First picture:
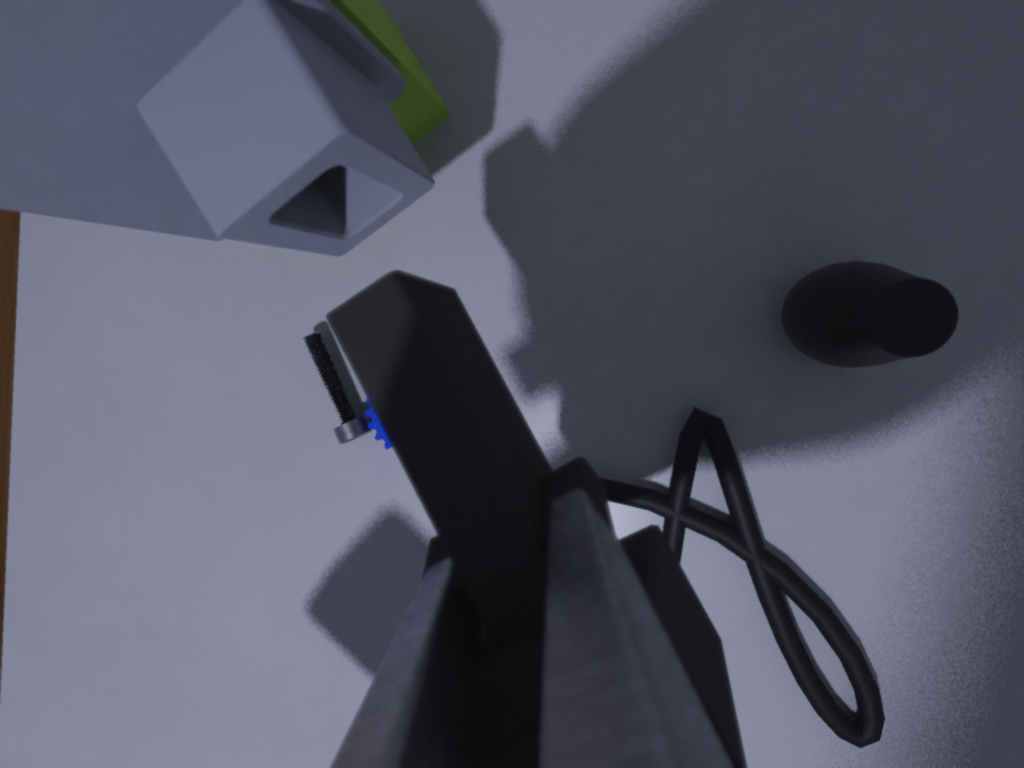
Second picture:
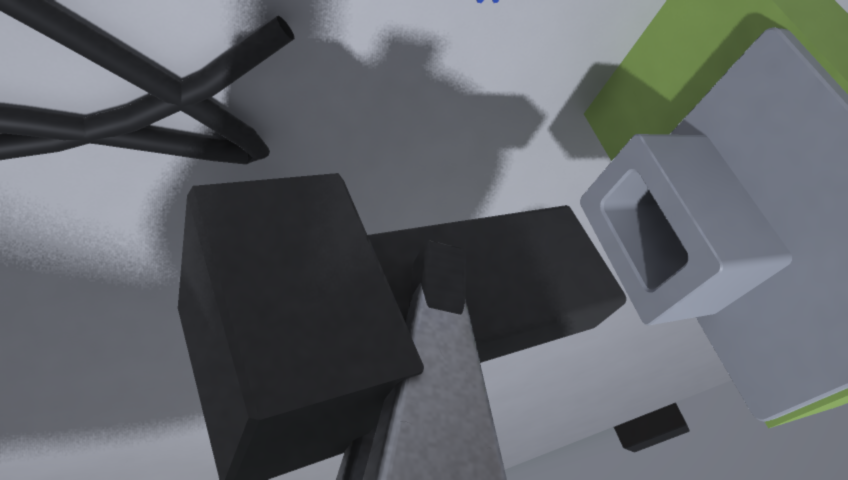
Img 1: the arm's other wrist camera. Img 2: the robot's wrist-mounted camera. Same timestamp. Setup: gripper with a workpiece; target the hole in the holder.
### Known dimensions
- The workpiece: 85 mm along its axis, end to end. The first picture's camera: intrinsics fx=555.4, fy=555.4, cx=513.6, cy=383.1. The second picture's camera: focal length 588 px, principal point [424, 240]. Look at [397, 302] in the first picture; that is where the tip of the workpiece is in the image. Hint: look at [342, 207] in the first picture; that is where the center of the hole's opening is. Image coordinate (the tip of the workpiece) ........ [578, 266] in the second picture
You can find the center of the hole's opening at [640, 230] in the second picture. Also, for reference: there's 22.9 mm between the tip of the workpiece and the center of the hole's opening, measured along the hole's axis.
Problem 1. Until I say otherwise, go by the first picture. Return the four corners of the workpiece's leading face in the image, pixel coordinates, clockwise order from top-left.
[321, 317], [394, 268], [457, 289], [399, 326]
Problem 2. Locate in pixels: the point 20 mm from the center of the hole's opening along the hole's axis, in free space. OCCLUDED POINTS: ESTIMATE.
[397, 295]
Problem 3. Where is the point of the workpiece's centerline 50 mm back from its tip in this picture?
[528, 551]
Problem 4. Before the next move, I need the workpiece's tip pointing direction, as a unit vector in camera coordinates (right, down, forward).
[-0.47, -0.88, 0.09]
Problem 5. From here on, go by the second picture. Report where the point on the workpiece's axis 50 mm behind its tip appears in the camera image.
[394, 308]
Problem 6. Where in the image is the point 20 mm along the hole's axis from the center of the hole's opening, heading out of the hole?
[579, 234]
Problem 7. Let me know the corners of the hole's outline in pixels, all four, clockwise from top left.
[633, 167], [689, 259], [648, 293], [599, 205]
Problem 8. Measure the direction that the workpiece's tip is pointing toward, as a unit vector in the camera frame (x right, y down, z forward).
[0.85, -0.14, 0.51]
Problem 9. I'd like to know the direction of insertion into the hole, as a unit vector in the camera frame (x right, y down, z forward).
[0.90, -0.07, 0.43]
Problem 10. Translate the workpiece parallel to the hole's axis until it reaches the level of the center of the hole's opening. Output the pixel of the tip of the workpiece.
[649, 258]
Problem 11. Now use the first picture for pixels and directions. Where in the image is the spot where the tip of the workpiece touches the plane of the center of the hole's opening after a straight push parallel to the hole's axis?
[330, 194]
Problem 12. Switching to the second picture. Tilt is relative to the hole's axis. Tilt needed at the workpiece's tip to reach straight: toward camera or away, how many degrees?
Toward, 4.8°
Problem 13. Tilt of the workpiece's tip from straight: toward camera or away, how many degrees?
Away, 4.8°
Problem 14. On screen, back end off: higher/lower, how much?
Lower, 4.6°
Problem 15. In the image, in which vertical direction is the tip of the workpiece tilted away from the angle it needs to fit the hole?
Up
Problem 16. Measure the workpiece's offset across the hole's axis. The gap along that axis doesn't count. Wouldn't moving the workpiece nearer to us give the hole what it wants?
No
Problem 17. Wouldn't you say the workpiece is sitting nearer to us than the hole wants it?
Yes
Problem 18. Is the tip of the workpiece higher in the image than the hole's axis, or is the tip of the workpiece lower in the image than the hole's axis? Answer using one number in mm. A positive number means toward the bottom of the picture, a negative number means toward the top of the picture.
7
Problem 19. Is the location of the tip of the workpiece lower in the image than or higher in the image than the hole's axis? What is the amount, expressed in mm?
lower, 7 mm
